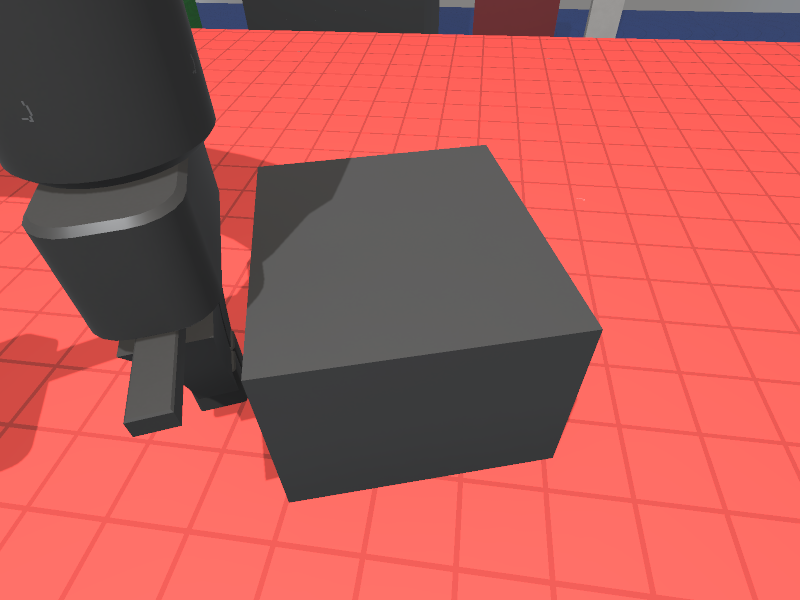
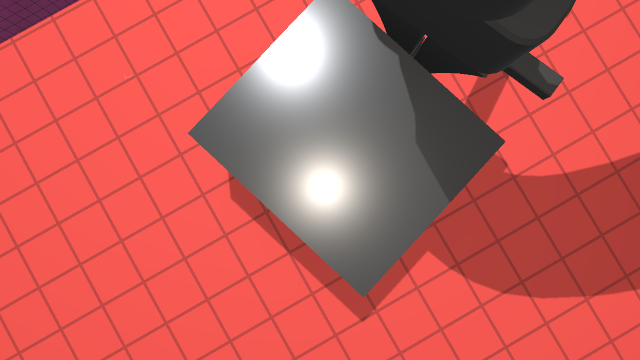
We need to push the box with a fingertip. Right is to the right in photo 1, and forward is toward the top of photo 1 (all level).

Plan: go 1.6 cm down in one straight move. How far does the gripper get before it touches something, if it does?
About 1.0 cm
